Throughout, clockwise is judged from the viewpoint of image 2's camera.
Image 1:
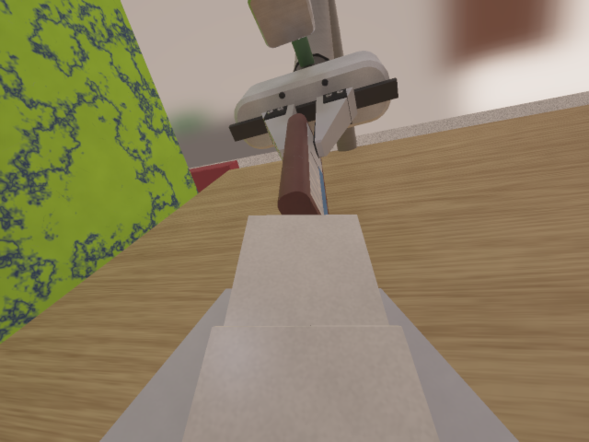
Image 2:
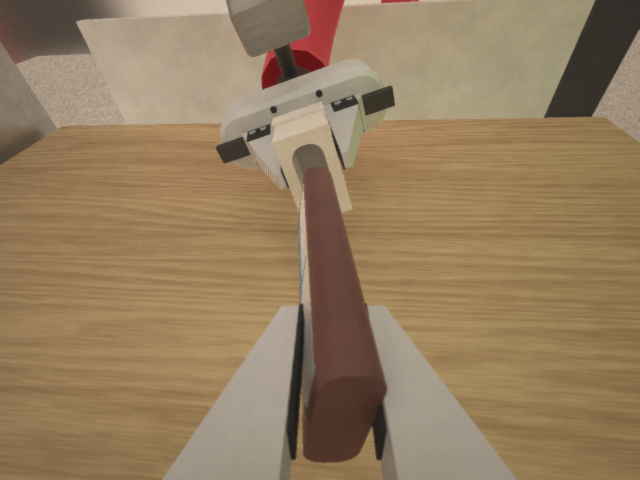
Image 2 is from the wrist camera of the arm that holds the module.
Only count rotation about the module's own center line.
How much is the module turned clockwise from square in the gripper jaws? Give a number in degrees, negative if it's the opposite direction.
9
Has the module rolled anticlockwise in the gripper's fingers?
no
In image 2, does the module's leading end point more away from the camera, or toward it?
away
